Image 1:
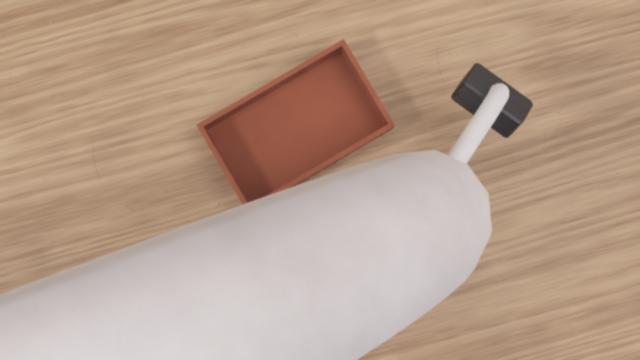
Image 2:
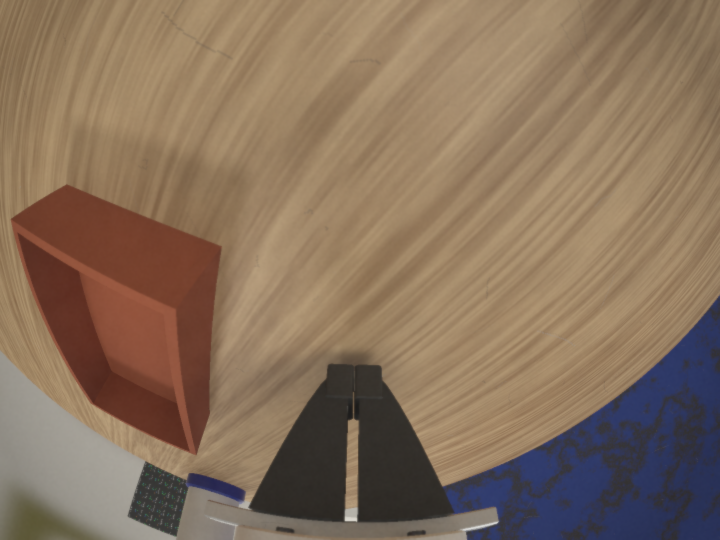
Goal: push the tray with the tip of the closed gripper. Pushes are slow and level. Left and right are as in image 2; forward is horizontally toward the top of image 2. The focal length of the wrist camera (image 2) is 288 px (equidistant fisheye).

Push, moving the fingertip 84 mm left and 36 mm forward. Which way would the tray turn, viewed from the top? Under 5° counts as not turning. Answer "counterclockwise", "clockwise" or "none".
counterclockwise

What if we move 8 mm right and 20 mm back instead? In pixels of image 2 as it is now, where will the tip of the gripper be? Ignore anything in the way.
(373, 401)
